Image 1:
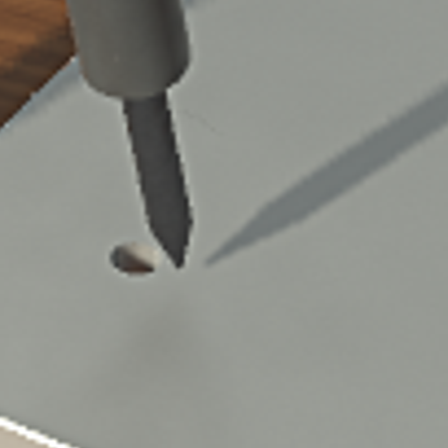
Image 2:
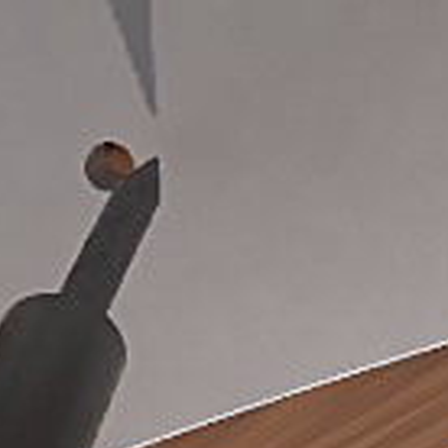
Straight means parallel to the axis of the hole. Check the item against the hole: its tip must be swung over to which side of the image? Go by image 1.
Left
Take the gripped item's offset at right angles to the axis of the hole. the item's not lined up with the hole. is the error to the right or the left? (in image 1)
to the right
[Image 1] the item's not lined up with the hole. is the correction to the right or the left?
to the left
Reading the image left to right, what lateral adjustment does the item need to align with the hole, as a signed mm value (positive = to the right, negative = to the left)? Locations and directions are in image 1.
-4.6 mm
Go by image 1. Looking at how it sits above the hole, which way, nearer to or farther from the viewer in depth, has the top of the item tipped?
Toward the viewer
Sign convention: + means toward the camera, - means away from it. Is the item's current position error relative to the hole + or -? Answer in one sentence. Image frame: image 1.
The error is +.
